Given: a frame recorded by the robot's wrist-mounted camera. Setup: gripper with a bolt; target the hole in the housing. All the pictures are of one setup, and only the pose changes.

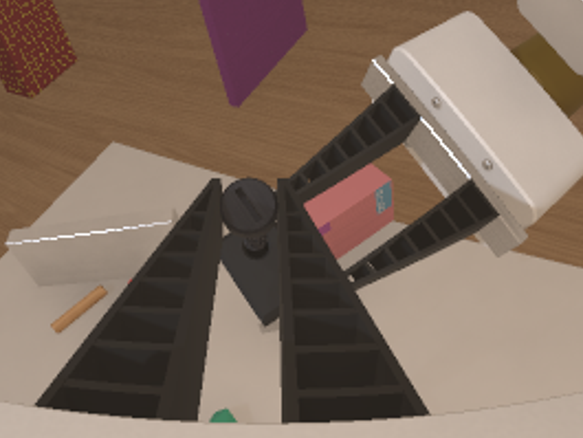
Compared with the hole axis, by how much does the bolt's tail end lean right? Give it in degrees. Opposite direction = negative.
0
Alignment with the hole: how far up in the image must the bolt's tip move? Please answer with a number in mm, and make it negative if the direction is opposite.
0
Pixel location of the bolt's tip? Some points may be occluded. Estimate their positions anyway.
x=255, y=239
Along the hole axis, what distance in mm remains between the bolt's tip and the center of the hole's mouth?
Unclear when looking along the axis: about 3 to 24 mm. A side view would settle it.

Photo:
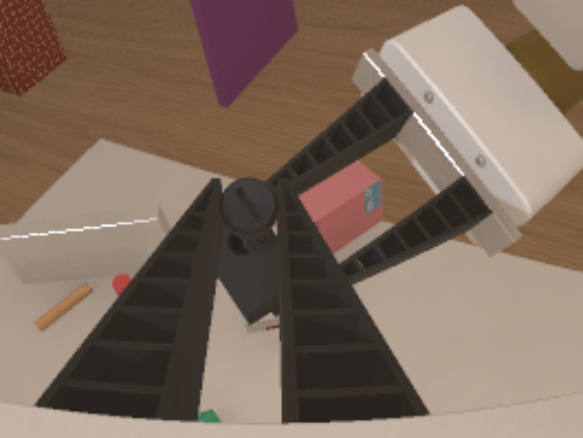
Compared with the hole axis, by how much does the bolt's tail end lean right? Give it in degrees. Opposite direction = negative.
0
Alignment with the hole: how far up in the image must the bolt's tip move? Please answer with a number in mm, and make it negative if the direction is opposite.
0
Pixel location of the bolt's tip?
x=253, y=239
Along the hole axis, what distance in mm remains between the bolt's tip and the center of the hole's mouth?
Unclear when looking along the axis: about 0 to 16 mm. A side view would settle it.

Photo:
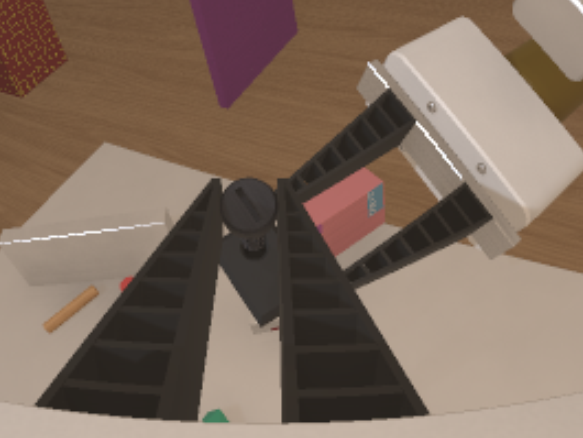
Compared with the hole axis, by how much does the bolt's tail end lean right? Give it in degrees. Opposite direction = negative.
0
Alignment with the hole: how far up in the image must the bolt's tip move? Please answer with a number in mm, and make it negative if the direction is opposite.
0
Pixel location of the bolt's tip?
x=253, y=239
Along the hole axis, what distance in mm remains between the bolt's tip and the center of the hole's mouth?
Unclear when looking along the axis: about 5 to 26 mm. A side view would settle it.
